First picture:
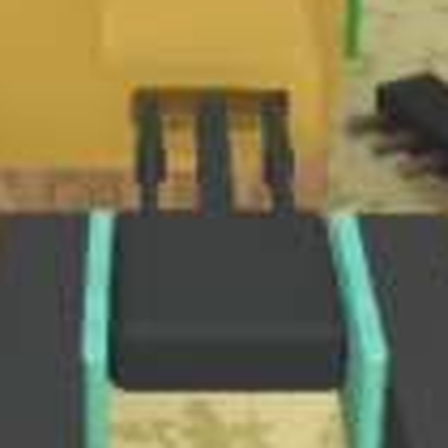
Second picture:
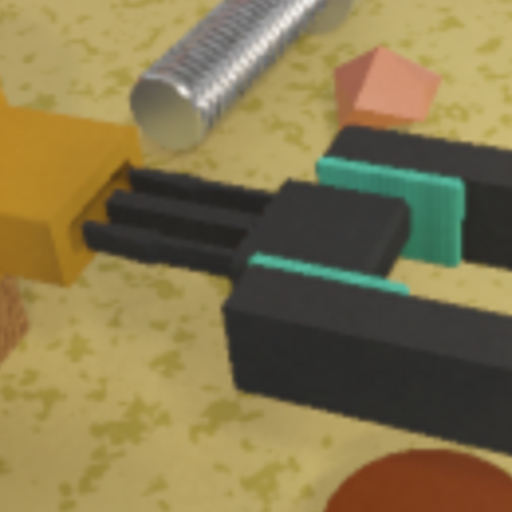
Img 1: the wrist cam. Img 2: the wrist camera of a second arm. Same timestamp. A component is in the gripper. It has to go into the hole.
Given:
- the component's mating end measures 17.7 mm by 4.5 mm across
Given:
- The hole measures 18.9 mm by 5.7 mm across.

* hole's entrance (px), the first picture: [209, 109]
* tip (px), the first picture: [210, 115]
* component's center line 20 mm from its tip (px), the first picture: [217, 212]
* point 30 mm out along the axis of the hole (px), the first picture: [221, 262]
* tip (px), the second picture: [110, 206]
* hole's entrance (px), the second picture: [102, 205]
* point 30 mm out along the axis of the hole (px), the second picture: [286, 241]
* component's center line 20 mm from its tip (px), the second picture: [231, 230]
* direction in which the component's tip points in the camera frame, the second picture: [-0.93, -0.20, 0.32]
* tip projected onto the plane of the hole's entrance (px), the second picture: [102, 205]
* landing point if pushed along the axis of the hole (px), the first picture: [209, 109]
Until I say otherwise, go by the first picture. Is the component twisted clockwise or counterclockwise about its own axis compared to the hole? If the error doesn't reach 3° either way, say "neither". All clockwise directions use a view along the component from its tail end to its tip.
neither
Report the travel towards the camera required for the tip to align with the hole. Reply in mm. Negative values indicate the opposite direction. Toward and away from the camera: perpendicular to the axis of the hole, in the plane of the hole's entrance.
0.0
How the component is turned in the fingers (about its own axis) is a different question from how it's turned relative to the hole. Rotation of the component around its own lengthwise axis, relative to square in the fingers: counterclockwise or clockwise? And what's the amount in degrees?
0°
